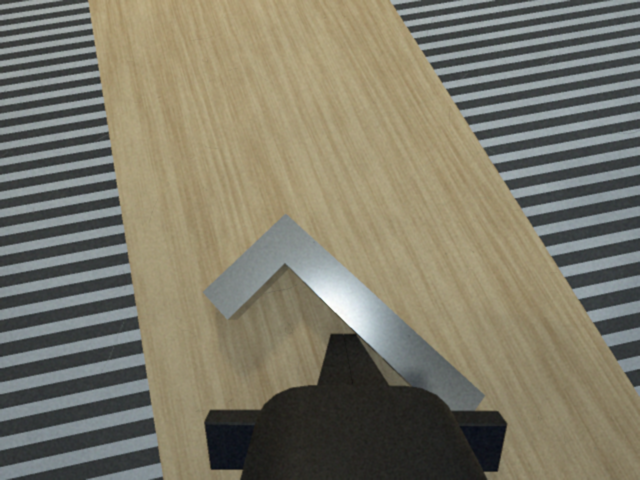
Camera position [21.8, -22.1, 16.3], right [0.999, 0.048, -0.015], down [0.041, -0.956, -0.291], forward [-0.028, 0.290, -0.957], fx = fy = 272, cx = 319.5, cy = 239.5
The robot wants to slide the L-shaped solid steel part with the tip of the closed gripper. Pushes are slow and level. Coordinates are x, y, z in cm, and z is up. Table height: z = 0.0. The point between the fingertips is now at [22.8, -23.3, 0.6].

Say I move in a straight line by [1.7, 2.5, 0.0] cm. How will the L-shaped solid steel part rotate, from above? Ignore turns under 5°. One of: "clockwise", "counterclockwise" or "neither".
counterclockwise

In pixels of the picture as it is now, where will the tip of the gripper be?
[373, 300]

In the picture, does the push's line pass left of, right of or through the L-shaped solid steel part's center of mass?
Right of it

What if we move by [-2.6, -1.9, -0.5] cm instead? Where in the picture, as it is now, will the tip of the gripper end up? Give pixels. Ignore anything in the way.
[292, 381]
